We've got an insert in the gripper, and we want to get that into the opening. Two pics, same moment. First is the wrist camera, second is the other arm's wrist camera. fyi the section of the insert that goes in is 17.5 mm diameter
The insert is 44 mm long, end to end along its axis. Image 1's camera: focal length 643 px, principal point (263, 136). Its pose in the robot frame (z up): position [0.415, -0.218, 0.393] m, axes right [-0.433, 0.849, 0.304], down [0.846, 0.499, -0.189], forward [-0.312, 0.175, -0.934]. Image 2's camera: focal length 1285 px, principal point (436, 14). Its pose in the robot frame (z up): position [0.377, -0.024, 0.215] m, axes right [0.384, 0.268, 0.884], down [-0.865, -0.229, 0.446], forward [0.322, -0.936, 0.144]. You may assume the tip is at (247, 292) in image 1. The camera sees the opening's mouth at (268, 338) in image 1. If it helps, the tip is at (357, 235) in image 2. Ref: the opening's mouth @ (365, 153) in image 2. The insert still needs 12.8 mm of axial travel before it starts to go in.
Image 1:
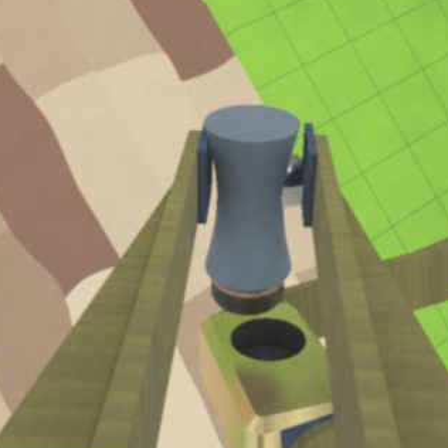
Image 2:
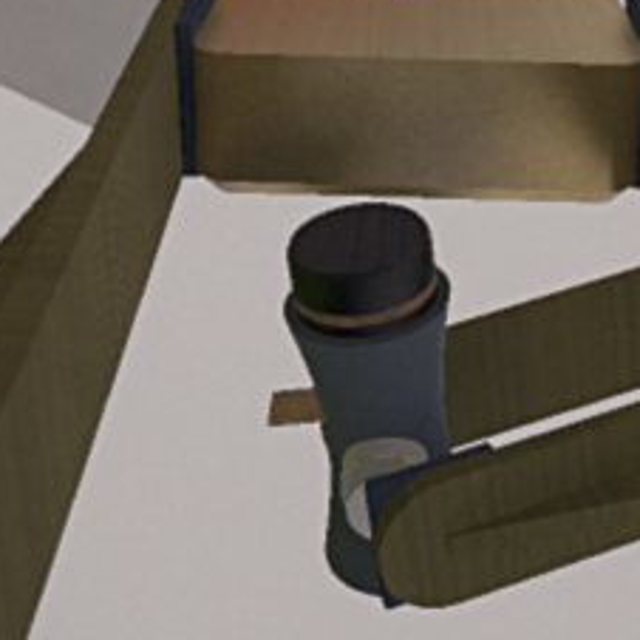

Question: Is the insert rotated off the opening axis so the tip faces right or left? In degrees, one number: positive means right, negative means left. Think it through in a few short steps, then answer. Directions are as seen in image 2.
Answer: Tip at (357, 235)
30 mm back along its center line: (389, 445)
If it were straight, that would be at (354, 453)
The difference has a component of 34.3 px right
At about 7.95 px/mm, that's 34.3 / 7.95 = 4.3 mm
Its tail end leans asin(4.3 / 30) = 8° that way, so its tip points left
So: -8

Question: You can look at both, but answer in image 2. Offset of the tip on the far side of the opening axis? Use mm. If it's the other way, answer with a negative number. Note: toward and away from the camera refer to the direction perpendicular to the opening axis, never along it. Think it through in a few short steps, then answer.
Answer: Image 2: tip at (357, 235), opening at (365, 153)
Image 1: tip at (247, 292), opening at (268, 338)
Let g be the gap along the axis, d the offset away from image 2's camera, and s the offset to the right in image 2
s ≈ -0.7 mm
In image 2 it looks 9.6 mm out along the axis: 0.92 g - 0.4 d = 9.6
In image 1 it looks -5.4 mm across the axis (right is positive): -0.95 d + 0.31 s = -5.4
Solving: g = 12.8 mm, d = 5.5 mm
So: +5.5
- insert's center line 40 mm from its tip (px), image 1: (251, 141)
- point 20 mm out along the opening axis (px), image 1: (270, 264)
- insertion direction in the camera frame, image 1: [-0.03, 0.96, 0.27]
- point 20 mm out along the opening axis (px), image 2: (362, 313)
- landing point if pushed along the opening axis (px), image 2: (359, 134)
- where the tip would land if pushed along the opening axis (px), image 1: (246, 339)

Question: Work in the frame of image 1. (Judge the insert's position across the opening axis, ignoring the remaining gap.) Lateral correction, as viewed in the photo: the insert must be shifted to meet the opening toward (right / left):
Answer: Right

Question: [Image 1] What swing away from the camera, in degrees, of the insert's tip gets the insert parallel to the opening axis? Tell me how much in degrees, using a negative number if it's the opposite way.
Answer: -9

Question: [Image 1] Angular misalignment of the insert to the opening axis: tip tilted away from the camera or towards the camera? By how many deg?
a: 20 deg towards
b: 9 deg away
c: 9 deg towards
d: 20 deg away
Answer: b
